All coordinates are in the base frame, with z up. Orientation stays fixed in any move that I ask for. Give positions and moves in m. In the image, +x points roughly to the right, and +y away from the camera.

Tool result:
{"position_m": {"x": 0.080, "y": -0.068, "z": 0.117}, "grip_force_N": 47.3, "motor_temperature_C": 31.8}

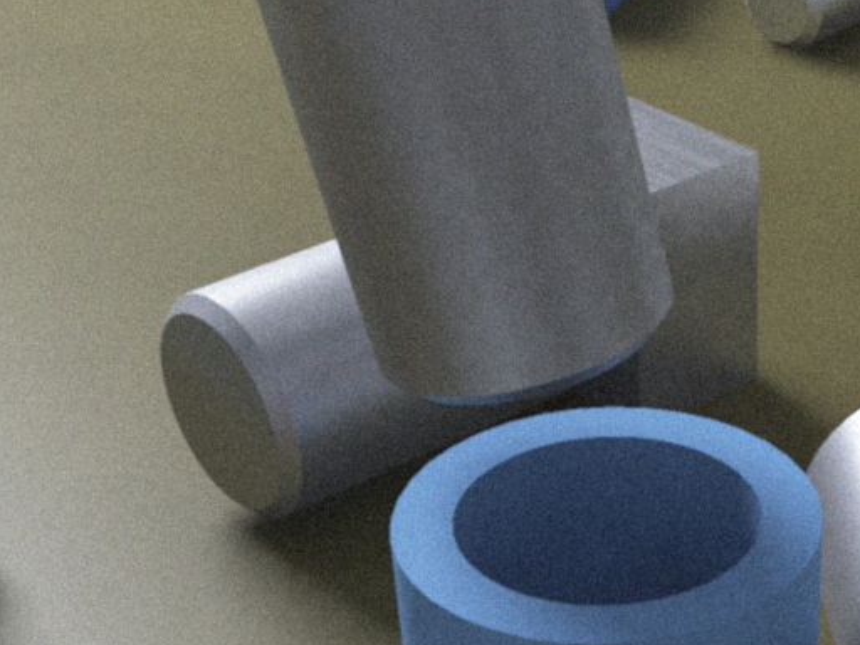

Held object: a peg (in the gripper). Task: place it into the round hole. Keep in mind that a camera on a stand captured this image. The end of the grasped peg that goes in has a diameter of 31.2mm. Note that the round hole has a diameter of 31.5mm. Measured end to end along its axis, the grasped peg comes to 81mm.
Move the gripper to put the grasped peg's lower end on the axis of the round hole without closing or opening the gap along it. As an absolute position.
{"x": 0.088, "y": -0.081, "z": 0.117}
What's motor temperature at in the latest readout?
31.8 C
